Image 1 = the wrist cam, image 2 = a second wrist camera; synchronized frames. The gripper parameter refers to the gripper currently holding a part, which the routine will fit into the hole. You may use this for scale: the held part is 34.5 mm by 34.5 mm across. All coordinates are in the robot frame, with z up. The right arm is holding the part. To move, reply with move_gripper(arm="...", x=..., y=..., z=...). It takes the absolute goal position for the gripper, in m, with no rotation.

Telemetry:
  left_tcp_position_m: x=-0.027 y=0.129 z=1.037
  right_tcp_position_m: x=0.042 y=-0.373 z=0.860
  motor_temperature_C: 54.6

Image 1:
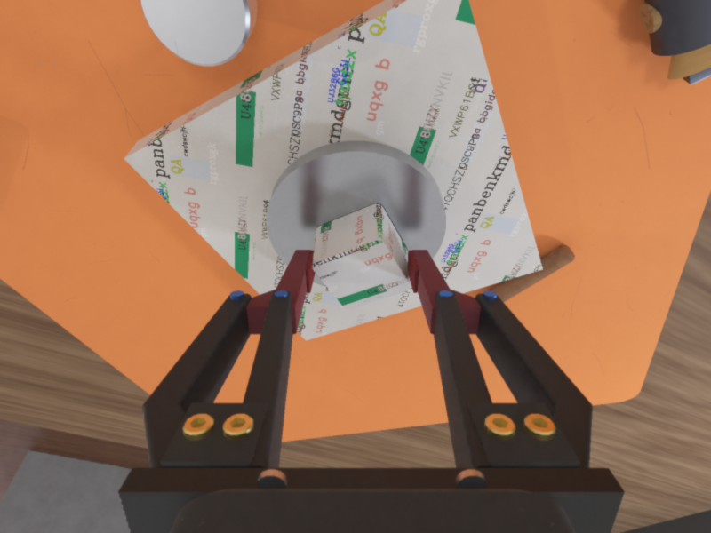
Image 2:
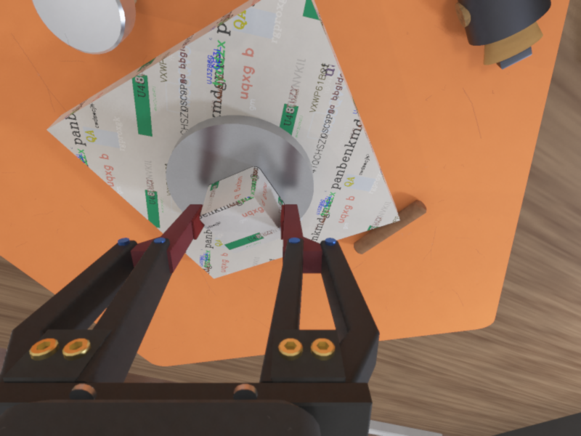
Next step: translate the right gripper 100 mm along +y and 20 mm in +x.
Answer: move_gripper(arm="right", x=0.062, y=-0.273, z=0.860)
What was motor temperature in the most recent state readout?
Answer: 54.6 C
